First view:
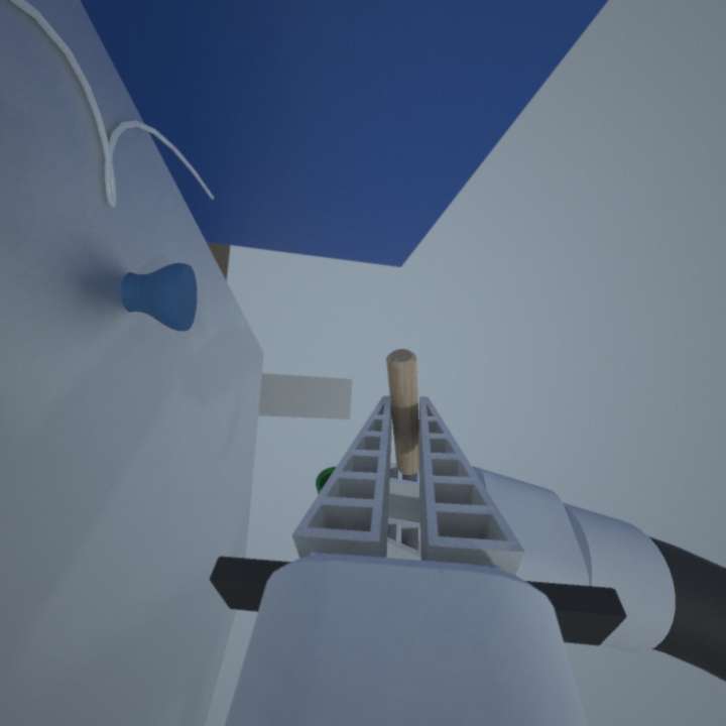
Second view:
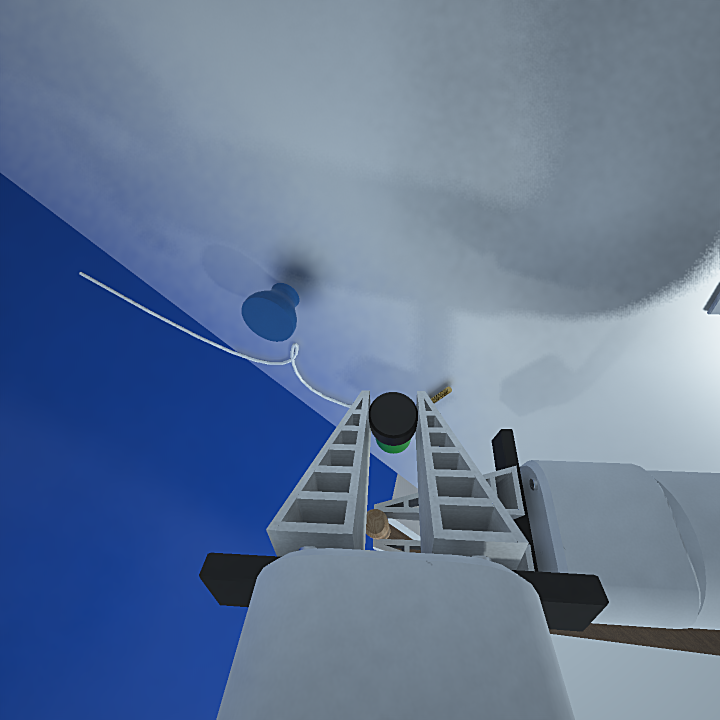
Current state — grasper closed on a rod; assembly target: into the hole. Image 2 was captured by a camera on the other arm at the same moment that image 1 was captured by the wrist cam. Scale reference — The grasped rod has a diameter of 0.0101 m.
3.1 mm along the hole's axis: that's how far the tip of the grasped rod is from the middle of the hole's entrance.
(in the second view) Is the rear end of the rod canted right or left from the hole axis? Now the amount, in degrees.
right, 1 degree

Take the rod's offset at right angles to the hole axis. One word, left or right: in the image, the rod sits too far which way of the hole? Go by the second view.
left

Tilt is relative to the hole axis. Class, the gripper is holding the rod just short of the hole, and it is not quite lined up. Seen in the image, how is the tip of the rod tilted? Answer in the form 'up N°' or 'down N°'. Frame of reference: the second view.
down 3°

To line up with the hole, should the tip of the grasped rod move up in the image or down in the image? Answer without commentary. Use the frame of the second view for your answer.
up
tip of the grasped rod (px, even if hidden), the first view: (408, 466)
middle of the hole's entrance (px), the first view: (332, 480)
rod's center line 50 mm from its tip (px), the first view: (402, 378)
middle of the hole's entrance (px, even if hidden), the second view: (393, 436)
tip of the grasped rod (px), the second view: (375, 523)
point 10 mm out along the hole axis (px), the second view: (393, 444)
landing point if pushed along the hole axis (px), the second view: (374, 522)
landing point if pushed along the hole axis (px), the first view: (408, 471)
